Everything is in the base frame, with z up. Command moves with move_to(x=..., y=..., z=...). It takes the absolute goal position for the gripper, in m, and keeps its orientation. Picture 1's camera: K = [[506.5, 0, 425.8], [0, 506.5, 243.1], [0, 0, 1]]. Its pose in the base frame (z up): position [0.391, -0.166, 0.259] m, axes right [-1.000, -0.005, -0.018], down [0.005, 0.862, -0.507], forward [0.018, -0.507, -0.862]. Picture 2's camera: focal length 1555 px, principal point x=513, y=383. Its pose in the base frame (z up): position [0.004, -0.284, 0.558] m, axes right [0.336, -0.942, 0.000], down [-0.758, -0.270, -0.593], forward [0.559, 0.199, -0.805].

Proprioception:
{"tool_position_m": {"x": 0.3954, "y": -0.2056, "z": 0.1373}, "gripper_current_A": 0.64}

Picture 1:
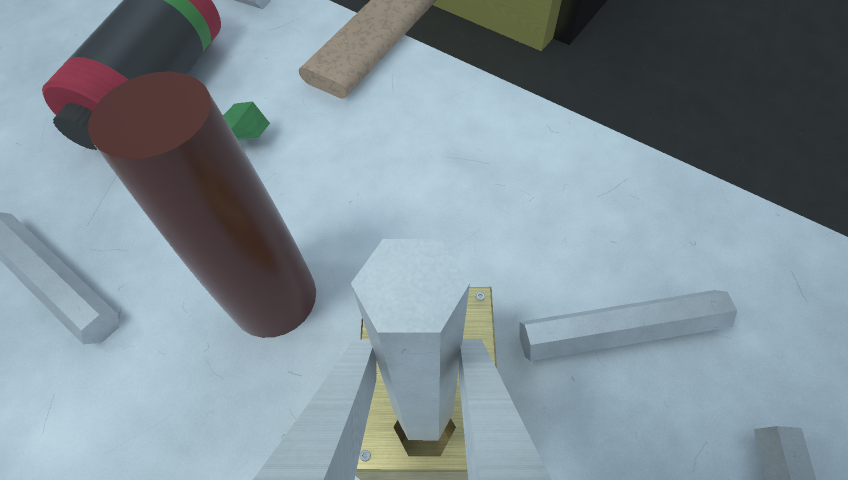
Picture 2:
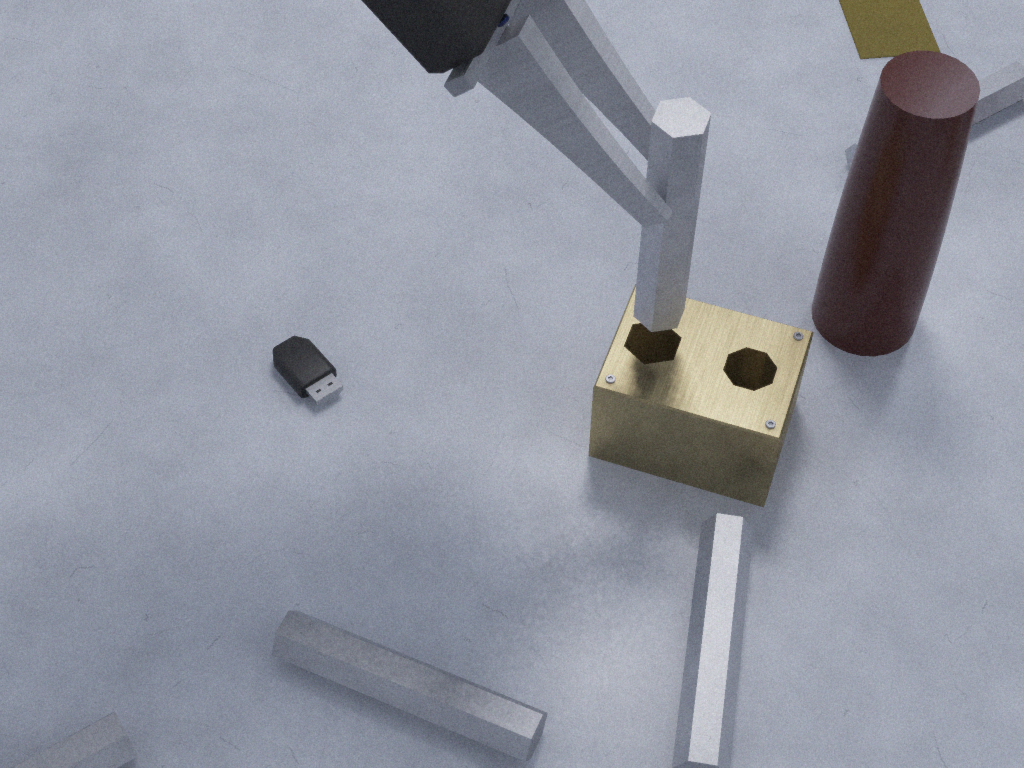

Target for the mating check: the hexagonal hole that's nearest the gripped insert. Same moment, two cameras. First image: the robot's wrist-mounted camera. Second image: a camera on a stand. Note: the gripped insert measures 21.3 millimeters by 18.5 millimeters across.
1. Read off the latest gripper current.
0.64 A
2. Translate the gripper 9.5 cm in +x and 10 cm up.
move_to(x=0.4904, y=-0.2056, z=0.2373)
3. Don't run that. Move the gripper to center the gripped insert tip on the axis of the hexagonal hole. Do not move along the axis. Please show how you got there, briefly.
Now at {"x": 0.3954, "y": -0.2056, "z": 0.1373}
Move by {"x": 0.0001, "y": 0.0011, "z": 0.0000}
x: 0.3954 + 0.0001 = 0.3955
y: -0.2056 + 0.0011 = -0.2045
z: 0.1373 + 0.0000 = 0.1373
Answer: move_to(x=0.3955, y=-0.2045, z=0.1373)
